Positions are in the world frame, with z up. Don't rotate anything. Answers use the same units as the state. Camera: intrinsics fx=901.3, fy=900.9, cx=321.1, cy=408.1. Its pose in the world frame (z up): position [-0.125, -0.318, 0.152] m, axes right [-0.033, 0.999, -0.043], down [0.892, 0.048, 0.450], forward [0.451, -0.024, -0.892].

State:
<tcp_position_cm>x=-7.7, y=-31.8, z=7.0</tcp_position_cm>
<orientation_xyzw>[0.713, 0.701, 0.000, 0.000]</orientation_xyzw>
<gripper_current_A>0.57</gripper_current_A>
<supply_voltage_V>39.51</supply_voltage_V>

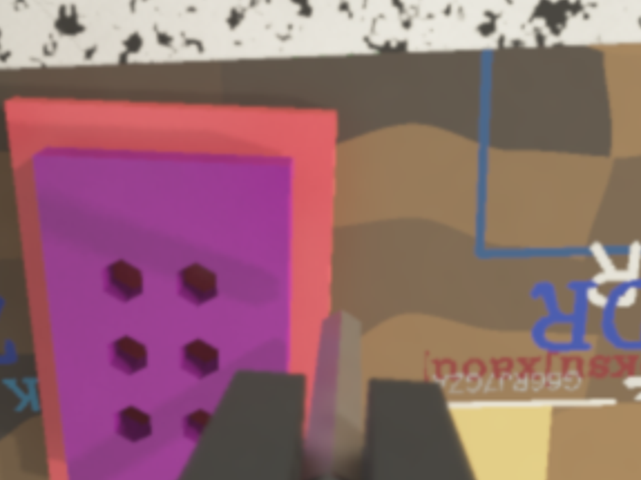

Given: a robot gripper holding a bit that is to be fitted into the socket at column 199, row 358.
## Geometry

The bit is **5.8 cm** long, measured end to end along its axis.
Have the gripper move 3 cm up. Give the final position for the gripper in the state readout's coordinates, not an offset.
x=-7.7, y=-31.8, z=10.0

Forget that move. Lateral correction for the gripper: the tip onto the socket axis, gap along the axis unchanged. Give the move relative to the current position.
x=1.0, y=-2.4, z=0.0
